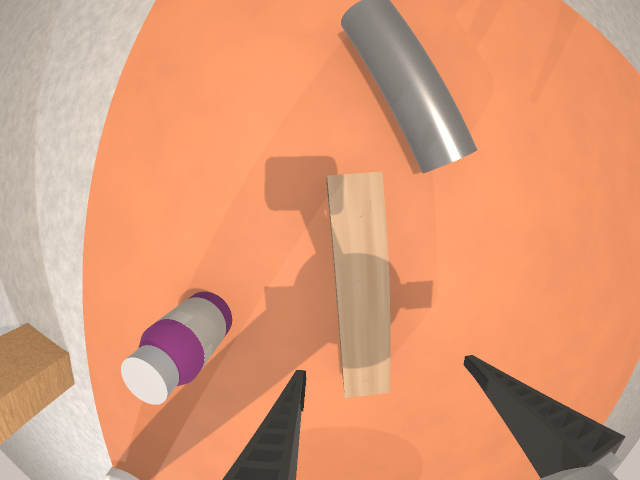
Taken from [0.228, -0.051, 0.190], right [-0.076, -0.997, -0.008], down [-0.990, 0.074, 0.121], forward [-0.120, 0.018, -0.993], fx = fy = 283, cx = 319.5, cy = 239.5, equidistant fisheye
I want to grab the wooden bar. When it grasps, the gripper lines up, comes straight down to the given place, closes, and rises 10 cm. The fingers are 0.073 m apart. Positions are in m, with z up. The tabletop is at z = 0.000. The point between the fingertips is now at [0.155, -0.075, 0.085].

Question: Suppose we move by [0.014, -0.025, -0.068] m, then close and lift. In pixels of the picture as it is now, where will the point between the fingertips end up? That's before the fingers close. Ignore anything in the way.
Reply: [404, 290]

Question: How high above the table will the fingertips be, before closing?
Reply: 0.016 m

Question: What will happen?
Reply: A finger hits the wooden bar on the way in.

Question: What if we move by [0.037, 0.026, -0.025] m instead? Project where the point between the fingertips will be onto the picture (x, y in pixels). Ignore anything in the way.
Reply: [323, 281]

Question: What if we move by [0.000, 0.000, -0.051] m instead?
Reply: [371, 324]

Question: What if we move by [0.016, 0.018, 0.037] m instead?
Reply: [357, 400]

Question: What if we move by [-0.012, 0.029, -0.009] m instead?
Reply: [324, 386]

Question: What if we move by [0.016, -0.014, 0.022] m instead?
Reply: [441, 359]

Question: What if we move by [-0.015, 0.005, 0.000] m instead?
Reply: [378, 397]

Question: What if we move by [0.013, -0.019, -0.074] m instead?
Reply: [392, 290]
